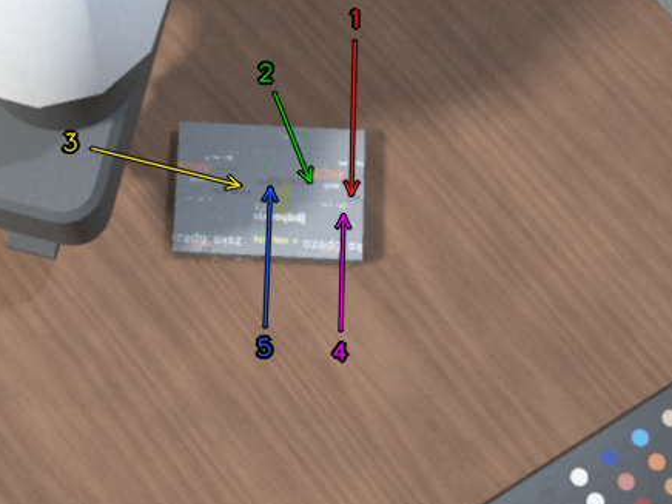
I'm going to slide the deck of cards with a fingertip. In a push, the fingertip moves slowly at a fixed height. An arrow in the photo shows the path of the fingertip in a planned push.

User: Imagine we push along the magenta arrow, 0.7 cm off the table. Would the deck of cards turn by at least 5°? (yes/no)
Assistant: yes
